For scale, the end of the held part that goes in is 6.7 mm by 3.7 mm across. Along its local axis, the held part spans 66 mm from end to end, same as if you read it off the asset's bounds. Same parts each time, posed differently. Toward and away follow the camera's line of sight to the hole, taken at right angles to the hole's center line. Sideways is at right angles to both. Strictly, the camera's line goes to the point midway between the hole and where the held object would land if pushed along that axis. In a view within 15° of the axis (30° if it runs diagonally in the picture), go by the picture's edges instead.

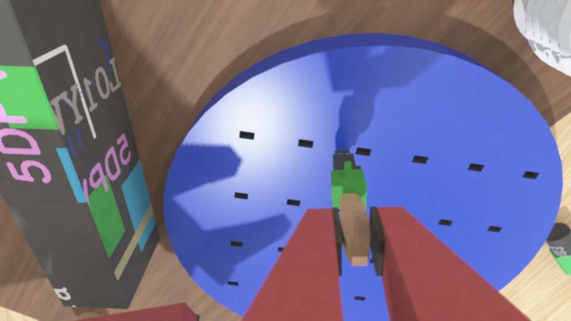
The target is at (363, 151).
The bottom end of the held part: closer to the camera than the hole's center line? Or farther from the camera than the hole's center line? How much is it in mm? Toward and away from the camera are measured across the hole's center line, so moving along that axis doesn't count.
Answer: closer, 3.9 mm
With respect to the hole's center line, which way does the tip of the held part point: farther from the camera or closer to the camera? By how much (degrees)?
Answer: farther, 5°

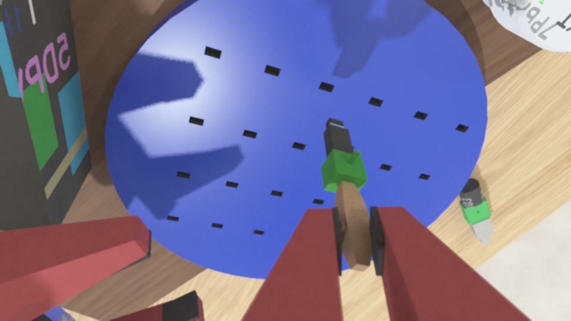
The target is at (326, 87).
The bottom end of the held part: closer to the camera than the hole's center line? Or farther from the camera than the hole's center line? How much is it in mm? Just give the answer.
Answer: farther, 3.9 mm
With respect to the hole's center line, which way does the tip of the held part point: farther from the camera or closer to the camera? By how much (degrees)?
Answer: closer, 6°

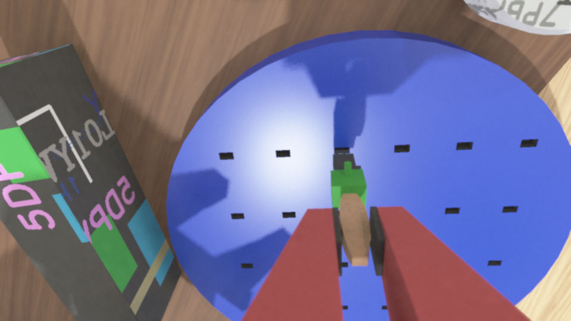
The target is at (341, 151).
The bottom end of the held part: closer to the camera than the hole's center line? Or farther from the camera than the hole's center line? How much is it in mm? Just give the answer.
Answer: 0.0 mm
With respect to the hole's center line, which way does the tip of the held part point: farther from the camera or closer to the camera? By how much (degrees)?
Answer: 0°
